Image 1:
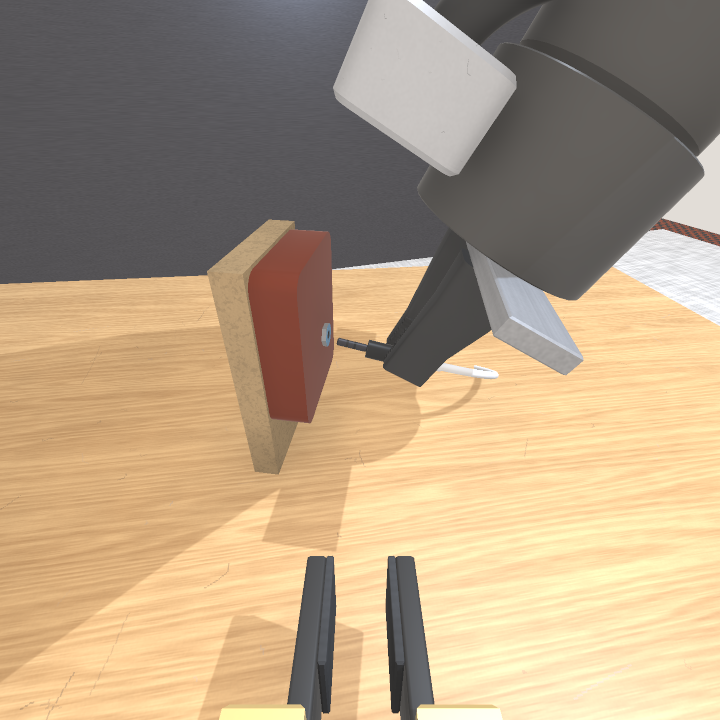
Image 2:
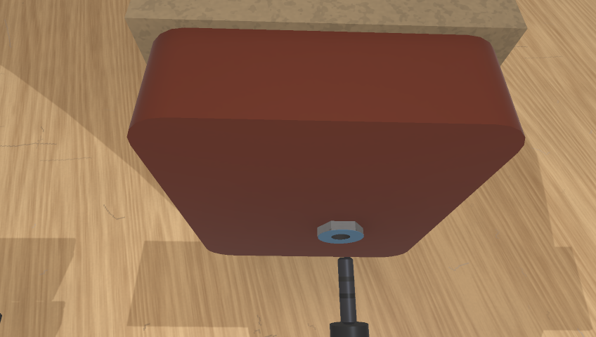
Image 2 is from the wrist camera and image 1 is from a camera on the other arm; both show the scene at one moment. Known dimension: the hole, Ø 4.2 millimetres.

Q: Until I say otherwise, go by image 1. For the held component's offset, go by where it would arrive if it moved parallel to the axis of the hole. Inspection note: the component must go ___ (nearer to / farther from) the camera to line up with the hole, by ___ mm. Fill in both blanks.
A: Nearer to, 3 mm

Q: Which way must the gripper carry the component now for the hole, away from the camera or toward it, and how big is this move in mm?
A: Toward the camera, 3 mm.

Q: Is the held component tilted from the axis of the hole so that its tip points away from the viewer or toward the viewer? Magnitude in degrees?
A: Toward, 8.0°

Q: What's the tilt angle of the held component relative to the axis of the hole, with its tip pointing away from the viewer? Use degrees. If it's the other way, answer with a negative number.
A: -8.0

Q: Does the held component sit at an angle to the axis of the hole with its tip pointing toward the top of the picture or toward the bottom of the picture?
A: Up

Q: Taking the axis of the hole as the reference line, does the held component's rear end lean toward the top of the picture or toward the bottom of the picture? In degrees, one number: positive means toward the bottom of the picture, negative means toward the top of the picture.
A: 8.7

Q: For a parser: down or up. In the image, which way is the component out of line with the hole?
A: down

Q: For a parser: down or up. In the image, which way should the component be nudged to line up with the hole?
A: up
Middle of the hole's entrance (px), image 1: (328, 334)
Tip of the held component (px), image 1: (337, 341)
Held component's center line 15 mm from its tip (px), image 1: (369, 349)
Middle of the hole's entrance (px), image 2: (340, 236)
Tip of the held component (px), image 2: (345, 257)
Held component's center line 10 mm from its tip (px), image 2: (347, 304)
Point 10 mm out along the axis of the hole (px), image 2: (343, 283)
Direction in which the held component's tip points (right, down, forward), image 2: [-0.02, -0.96, 0.29]
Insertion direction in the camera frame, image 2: [0.01, -0.88, 0.47]
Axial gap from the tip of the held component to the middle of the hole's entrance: 4 mm
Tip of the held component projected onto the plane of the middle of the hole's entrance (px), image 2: (344, 241)
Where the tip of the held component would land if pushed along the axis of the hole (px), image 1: (329, 340)

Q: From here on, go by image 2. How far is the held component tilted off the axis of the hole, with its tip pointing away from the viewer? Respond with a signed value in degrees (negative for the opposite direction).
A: -11.8

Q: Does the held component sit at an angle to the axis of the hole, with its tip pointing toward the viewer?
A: Yes

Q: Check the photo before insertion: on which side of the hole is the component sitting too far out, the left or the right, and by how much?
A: The right, 1 mm
